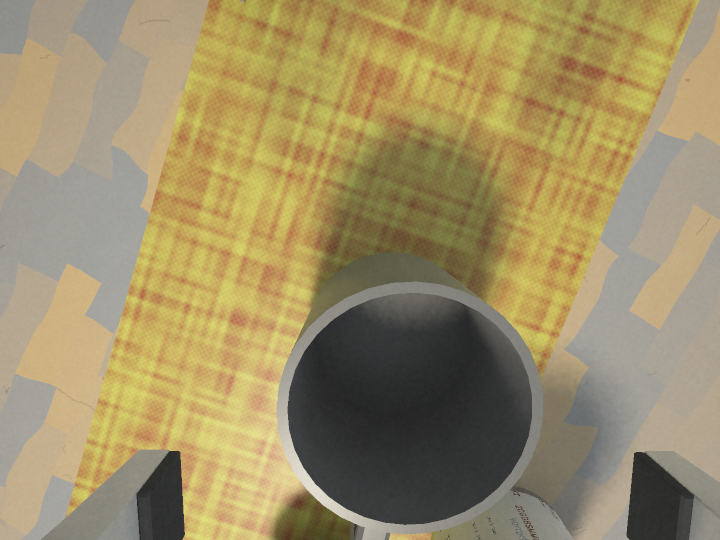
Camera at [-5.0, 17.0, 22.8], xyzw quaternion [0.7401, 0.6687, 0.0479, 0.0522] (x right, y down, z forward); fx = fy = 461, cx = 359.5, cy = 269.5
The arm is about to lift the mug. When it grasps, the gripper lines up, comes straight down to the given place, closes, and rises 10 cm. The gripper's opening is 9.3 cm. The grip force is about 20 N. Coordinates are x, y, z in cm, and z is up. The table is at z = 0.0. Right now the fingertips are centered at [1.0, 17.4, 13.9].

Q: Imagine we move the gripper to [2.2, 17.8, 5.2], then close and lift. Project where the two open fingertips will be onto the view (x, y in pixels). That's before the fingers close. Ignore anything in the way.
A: [281, 385] and [514, 385]

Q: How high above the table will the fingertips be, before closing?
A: 5.2 cm

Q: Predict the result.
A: It's held firmly, and lifts cleanly.

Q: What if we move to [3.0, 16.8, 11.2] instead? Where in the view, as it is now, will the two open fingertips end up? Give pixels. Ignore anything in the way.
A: [210, 501] and [551, 502]

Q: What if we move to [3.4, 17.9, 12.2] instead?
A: [244, 536] and [612, 537]

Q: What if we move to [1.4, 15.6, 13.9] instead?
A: [101, 516] and [543, 517]
